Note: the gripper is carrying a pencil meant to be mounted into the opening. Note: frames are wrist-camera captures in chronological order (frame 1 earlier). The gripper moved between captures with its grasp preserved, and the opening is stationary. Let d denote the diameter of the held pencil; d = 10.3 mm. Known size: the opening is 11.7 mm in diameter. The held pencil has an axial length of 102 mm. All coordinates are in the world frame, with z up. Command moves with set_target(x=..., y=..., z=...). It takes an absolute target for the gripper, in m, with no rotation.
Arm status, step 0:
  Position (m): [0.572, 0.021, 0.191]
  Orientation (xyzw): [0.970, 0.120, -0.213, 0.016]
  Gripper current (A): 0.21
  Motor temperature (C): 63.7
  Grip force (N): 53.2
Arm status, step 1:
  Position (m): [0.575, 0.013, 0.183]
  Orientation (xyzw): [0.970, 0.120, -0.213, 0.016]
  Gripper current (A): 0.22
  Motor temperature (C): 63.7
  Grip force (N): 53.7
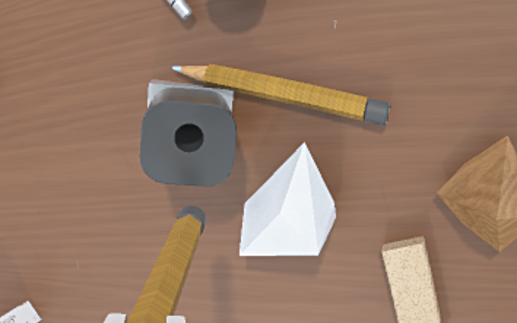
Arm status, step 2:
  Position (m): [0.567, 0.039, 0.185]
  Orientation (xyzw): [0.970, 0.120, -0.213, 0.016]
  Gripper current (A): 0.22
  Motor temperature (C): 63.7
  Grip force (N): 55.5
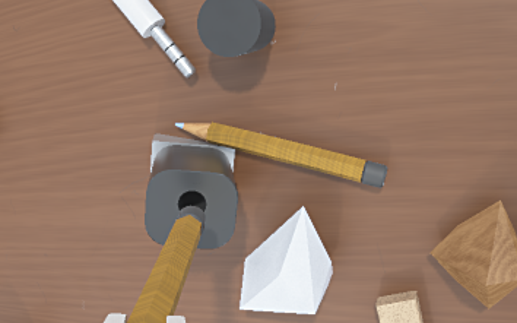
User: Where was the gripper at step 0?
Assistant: [0.572, 0.021, 0.191]
